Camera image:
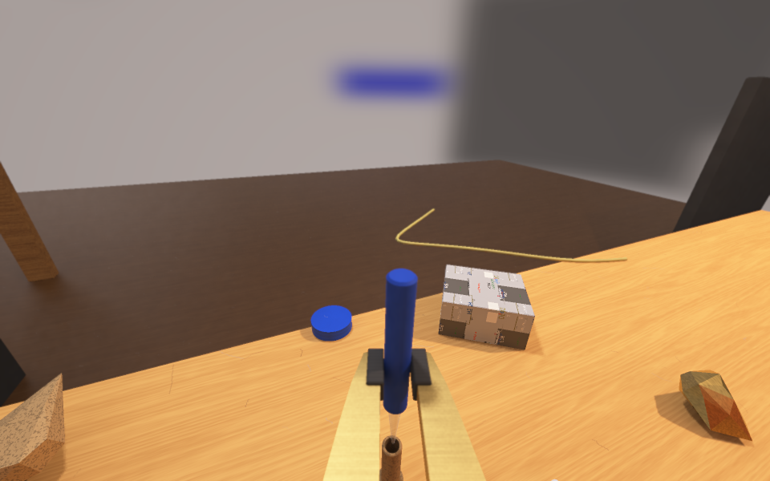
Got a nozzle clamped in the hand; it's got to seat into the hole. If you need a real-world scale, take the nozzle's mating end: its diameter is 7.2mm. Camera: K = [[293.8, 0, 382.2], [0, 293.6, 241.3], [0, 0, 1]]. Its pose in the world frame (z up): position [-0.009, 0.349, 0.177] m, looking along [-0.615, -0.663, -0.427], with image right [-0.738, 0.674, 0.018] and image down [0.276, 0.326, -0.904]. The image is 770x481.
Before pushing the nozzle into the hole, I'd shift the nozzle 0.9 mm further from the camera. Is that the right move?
No. That move goes the wrong way. Move the nozzle 0.9 mm nearer to the camera. Then push it straight in.
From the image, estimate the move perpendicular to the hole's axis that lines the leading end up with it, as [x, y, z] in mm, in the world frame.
[0.9, 0.3, 0.0]
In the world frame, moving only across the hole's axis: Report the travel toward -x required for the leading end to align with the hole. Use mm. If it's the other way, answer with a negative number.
-0.9
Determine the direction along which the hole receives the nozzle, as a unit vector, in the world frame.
[0.00, 0.00, -1.00]
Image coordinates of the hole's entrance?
[392, 445]
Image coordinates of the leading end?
[392, 442]
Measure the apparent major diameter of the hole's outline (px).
16 px
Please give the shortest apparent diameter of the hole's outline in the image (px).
15 px
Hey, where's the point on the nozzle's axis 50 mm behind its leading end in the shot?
[396, 372]
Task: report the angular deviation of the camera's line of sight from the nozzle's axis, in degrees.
30.5°
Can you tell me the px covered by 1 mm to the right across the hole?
2.0
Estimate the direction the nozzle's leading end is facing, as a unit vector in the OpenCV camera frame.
[-0.02, 0.90, 0.43]
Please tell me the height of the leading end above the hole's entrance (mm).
1.0 mm
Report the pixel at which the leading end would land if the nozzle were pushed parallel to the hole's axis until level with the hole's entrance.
[392, 443]
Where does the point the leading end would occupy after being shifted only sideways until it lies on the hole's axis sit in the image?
[392, 443]
